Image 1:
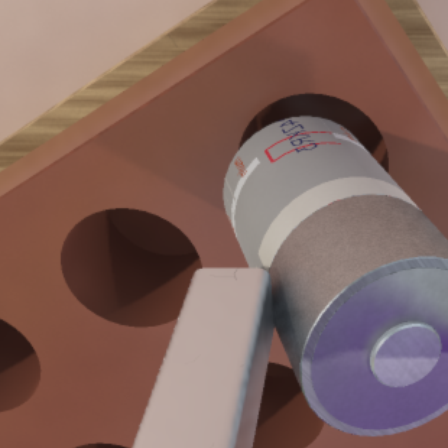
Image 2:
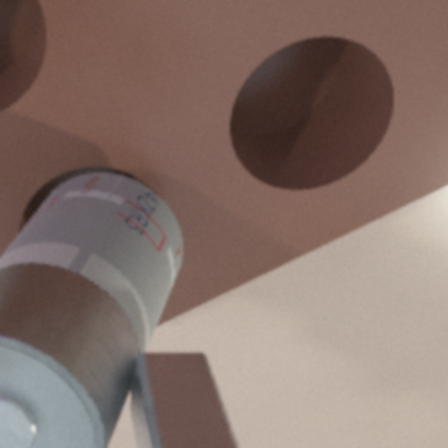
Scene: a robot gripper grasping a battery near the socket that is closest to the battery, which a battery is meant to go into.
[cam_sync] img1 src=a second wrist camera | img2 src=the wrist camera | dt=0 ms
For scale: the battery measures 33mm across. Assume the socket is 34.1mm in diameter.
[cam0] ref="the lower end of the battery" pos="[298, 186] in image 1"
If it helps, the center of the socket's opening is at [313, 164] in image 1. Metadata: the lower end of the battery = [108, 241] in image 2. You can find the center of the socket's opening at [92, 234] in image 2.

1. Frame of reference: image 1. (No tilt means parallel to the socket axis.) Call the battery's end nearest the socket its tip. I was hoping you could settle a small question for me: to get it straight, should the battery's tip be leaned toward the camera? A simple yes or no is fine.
Yes
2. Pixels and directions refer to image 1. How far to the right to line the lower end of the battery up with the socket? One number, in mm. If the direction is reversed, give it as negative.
2
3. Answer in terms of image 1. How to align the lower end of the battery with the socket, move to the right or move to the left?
Right
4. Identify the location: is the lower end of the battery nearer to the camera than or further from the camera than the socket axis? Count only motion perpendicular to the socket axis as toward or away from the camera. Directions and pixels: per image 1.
Further
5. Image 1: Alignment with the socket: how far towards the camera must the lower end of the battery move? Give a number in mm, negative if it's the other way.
3
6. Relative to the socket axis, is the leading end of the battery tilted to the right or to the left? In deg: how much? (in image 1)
Left, 20.2°
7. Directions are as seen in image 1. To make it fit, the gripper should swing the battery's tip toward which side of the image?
Right
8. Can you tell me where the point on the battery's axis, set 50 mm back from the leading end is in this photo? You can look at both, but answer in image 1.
[379, 312]
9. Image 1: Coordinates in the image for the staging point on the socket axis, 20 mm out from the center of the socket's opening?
[305, 207]
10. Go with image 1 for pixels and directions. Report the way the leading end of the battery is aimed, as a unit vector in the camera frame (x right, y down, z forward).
[-0.36, -0.40, 0.84]
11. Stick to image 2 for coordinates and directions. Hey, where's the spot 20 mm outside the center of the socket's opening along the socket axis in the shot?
[100, 280]
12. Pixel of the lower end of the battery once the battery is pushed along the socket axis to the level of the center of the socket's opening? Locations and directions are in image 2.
[105, 226]
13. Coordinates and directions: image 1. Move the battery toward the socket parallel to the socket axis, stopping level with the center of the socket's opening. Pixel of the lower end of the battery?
[301, 172]
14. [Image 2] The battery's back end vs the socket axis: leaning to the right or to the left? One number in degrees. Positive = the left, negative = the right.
20.5
